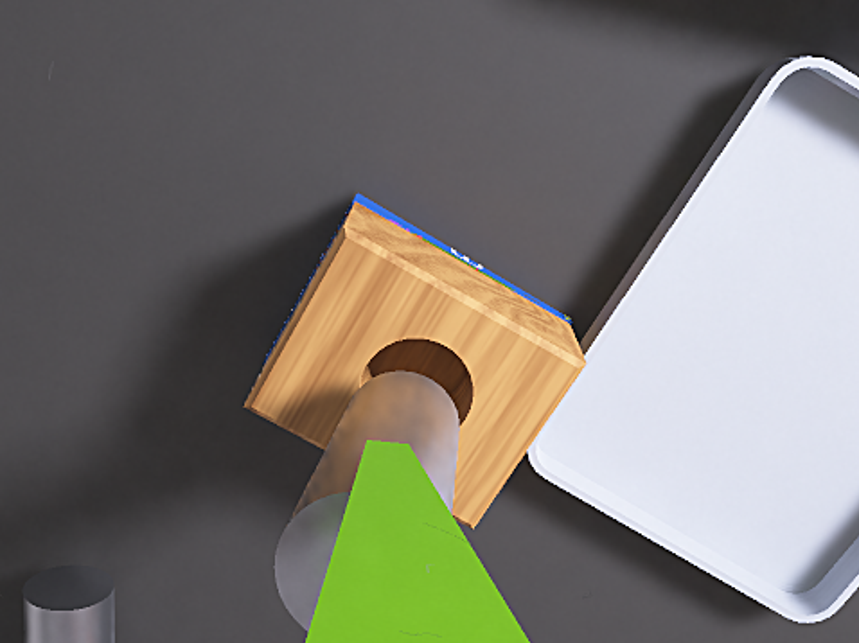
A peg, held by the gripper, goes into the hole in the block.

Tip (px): (401, 427)
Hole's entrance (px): (416, 392)
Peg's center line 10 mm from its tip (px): (398, 438)
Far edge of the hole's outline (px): (412, 444)
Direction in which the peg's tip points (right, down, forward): [0.11, -0.24, 0.97]
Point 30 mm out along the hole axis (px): (413, 436)
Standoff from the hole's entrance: 15.2 mm
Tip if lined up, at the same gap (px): (414, 413)
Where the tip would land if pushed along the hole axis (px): (403, 405)
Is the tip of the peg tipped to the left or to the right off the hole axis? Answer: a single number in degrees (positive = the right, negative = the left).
+3
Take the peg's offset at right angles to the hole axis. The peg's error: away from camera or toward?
Away from the camera.
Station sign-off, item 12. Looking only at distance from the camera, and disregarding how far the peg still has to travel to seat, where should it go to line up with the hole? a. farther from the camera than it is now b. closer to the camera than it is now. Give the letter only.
b
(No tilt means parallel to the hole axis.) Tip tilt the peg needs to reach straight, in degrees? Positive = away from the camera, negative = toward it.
-6°
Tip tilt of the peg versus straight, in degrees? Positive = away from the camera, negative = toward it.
+6°
